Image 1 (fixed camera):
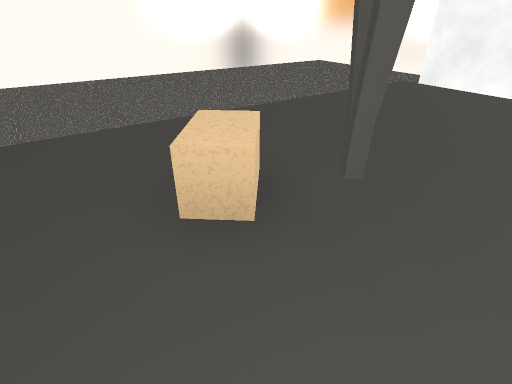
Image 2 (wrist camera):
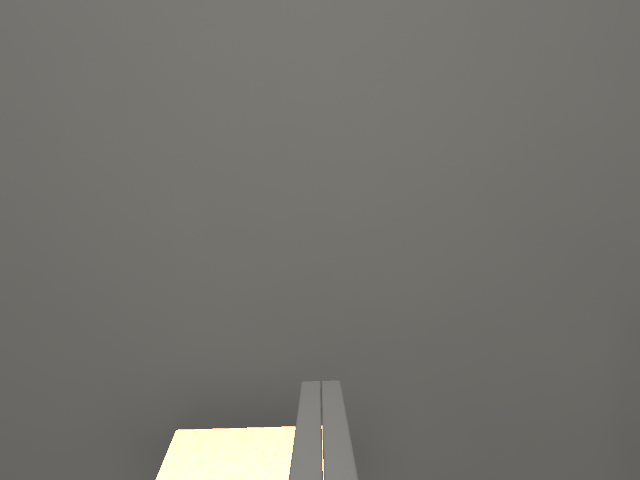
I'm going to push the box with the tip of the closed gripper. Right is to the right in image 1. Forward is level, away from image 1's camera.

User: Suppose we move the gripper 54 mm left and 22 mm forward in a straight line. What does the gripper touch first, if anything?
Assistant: The box
